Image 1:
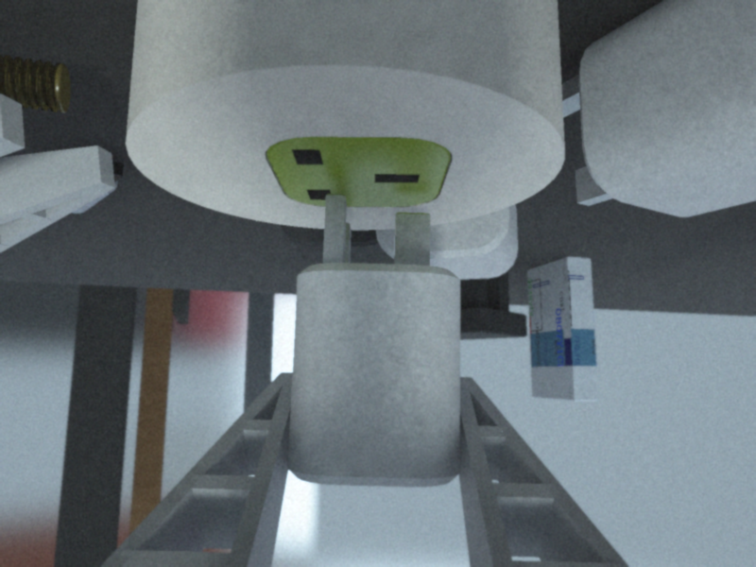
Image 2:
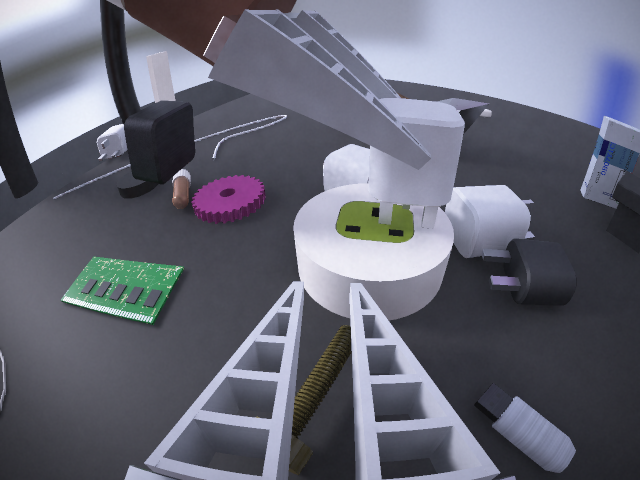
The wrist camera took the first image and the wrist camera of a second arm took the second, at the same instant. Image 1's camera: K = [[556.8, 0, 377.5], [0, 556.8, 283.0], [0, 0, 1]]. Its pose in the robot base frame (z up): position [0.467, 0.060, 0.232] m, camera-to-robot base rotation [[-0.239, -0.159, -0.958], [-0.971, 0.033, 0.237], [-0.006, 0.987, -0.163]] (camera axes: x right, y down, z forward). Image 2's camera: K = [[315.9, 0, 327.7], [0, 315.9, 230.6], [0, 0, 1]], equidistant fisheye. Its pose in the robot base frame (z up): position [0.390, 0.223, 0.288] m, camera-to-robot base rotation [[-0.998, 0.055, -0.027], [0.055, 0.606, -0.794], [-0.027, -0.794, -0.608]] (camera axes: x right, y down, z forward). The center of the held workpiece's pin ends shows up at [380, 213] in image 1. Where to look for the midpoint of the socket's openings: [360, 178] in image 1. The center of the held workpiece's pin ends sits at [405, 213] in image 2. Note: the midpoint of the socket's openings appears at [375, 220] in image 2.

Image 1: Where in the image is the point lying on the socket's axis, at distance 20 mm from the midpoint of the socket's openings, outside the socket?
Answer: [359, 273]
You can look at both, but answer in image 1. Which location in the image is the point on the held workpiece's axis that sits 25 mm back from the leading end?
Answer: [377, 320]
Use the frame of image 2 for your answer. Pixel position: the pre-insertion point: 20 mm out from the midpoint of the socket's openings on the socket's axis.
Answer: [378, 186]
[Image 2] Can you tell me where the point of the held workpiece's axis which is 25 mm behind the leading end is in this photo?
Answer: [411, 172]
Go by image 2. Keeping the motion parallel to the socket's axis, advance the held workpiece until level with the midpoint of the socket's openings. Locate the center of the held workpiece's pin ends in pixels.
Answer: [405, 218]
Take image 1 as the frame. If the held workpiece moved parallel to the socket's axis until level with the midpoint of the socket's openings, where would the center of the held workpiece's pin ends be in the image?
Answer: [380, 201]
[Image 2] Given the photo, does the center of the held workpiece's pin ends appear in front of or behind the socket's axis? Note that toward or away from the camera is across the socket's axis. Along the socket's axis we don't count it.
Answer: Behind
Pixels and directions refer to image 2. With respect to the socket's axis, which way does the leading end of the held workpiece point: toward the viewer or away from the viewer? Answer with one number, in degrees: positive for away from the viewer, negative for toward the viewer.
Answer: 1
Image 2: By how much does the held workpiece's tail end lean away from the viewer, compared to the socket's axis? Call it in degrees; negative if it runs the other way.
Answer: -1
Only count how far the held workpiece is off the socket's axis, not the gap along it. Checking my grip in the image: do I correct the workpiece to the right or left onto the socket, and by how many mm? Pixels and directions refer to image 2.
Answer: Left, 16 mm
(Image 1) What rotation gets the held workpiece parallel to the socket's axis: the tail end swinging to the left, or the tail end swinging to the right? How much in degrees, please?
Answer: 1° right
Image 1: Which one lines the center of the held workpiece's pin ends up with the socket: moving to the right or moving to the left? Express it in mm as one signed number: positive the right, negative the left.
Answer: -4
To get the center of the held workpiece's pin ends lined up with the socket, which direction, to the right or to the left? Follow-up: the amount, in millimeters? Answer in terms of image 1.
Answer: 4 mm left
